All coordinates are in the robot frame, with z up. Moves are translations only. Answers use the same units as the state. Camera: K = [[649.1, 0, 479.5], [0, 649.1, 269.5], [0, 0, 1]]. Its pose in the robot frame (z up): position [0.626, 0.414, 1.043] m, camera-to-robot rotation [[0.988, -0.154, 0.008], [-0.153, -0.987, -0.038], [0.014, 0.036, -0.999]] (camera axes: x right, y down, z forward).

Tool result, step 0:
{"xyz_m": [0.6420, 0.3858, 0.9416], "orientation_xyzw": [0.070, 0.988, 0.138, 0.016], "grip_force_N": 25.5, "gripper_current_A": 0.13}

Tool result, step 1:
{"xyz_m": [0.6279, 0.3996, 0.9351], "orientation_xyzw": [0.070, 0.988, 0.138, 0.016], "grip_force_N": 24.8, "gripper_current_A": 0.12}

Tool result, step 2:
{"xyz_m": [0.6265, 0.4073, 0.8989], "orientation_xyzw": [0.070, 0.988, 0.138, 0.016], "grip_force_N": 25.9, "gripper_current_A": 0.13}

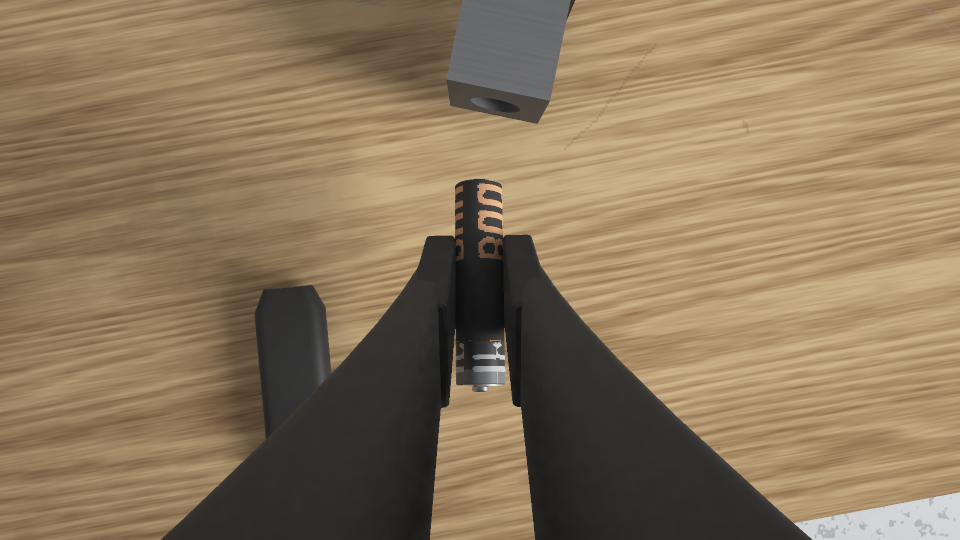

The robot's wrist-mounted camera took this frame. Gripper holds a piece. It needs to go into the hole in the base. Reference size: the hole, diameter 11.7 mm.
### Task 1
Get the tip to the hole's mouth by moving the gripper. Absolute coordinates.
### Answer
[0.6334, 0.4255, 0.8929]
